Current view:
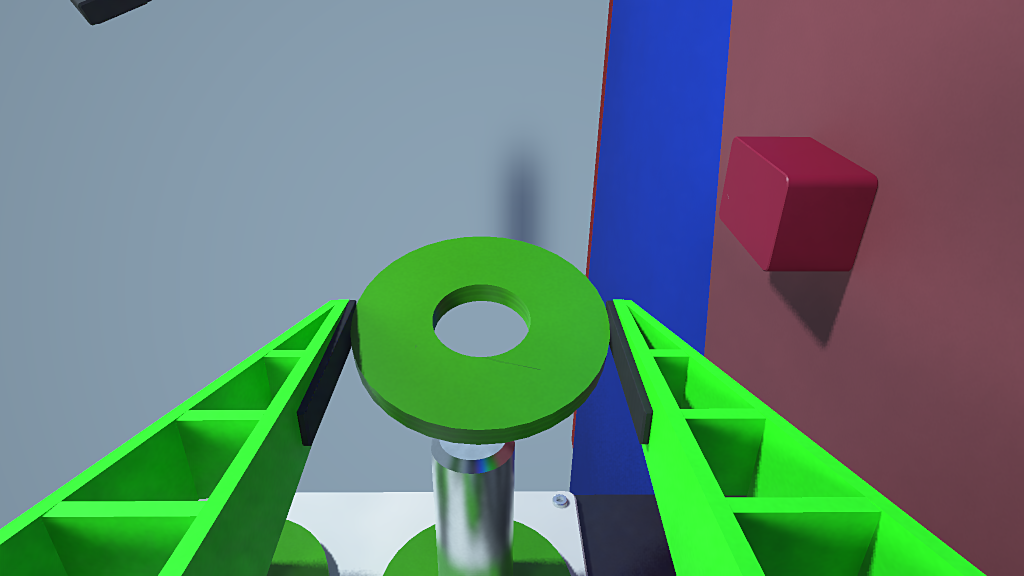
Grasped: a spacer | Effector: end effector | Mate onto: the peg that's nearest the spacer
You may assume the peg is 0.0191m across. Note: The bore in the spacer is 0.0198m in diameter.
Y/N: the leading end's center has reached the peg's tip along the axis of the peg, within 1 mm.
no
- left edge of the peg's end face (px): [439, 437]
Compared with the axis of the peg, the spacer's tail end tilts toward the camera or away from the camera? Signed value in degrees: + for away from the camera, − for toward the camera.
-18
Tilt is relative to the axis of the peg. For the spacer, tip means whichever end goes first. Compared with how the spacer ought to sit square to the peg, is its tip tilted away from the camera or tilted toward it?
Away from the camera
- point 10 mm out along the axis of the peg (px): [472, 400]
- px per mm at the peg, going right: 4.5
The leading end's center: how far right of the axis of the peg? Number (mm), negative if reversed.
2
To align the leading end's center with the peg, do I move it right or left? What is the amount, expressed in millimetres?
left, 2 mm
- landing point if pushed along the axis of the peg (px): [482, 434]
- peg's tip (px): [472, 436]
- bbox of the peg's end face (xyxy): [439, 415, 505, 459]
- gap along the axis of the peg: 26 mm
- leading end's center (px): [481, 335]
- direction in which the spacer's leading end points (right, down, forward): [-0.03, 0.71, 0.70]
